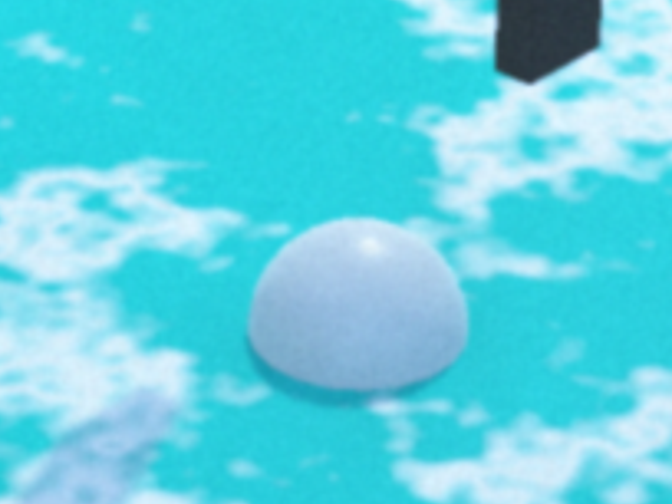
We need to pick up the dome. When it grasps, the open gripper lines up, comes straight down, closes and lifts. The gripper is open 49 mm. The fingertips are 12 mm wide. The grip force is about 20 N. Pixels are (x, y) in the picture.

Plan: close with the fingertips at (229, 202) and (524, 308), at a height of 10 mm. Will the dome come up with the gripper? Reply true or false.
false
